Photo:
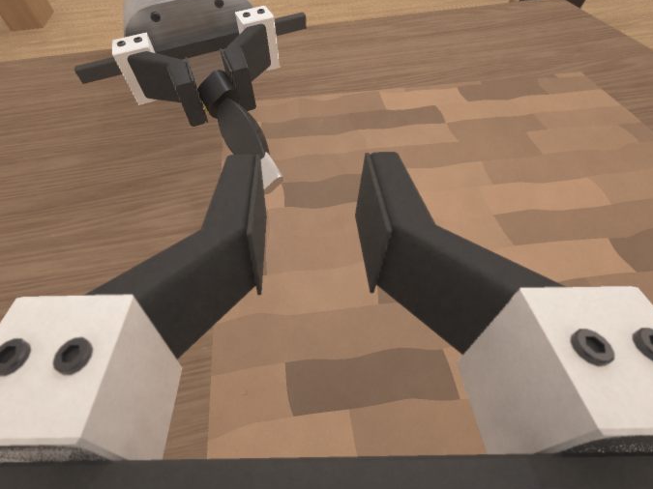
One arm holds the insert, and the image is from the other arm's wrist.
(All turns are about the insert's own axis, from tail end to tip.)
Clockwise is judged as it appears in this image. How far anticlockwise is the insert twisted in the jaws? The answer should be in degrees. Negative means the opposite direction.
31
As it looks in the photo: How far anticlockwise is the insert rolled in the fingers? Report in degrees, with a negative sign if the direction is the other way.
31
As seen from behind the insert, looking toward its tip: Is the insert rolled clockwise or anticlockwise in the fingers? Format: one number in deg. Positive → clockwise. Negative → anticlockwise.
31
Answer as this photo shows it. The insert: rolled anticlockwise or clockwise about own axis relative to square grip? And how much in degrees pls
31 deg anticlockwise
